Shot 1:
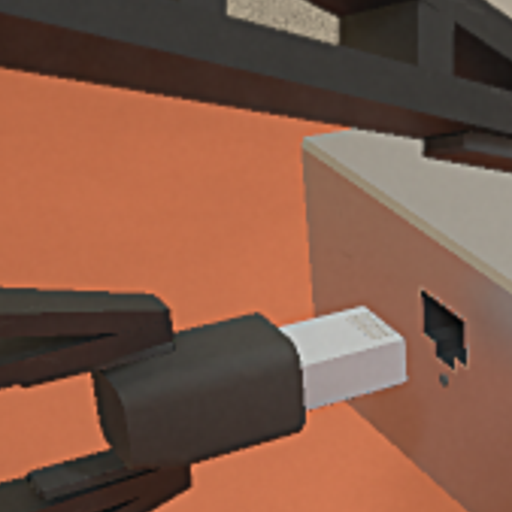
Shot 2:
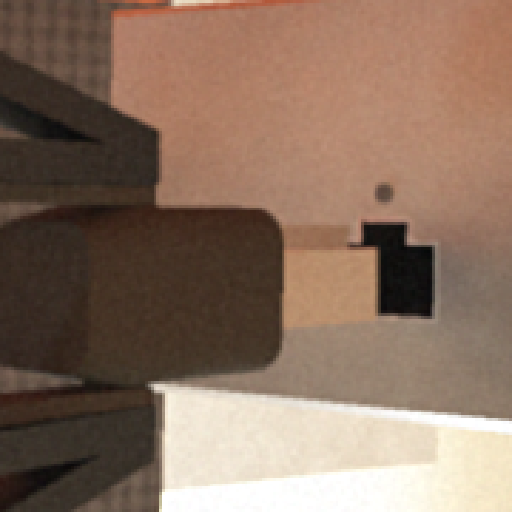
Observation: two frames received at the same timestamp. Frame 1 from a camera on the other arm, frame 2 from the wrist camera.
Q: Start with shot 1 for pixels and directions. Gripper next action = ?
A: It's lined up and straight, so slide it straight in.
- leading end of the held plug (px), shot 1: [386, 343]
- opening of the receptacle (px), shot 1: [443, 327]
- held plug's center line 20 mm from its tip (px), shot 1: [244, 381]
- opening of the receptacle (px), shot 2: [383, 279]
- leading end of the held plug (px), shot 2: [328, 282]
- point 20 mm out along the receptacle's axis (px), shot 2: [256, 286]
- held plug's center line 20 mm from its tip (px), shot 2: [186, 289]
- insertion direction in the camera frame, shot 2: [0.59, 0.03, 0.81]
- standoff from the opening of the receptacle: 9.0 mm
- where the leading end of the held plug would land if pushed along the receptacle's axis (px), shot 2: [382, 279]
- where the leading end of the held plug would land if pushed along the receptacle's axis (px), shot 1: [444, 327]
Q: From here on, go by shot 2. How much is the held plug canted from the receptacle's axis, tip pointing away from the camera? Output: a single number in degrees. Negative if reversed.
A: 0
